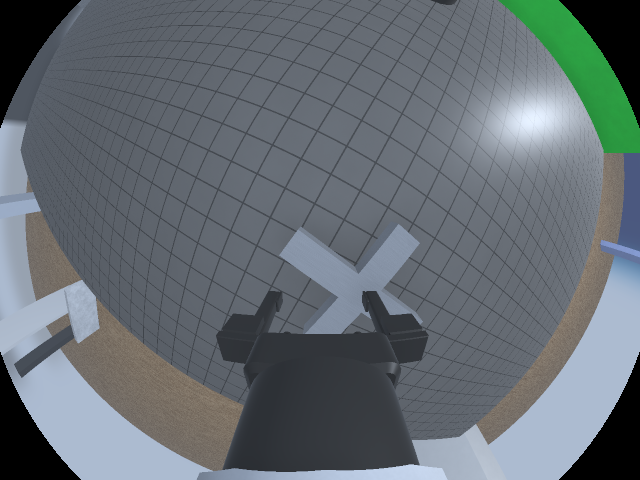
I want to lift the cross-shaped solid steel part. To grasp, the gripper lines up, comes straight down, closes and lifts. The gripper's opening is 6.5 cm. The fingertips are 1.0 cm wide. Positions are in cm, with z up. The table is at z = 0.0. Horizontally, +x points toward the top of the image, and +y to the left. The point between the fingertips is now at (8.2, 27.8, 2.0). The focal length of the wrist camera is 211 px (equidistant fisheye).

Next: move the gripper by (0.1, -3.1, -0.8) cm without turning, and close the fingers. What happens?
It's held firmly, and lifts cleanly.
